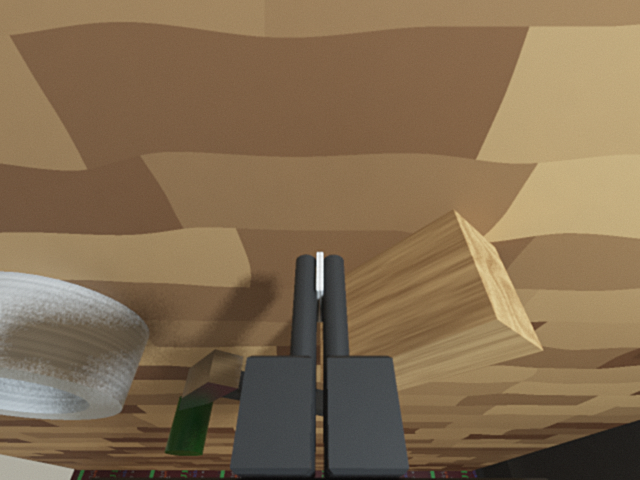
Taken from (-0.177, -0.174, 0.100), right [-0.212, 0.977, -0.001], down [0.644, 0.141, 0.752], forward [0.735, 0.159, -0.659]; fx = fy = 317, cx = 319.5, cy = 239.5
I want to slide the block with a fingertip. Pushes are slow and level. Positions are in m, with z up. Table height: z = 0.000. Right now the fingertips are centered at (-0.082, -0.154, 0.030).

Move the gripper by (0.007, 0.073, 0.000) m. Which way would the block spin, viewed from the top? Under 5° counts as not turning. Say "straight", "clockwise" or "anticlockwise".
clockwise

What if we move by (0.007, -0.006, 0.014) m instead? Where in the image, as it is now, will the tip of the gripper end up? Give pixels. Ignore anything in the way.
(299, 311)

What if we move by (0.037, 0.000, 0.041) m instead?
(298, 415)
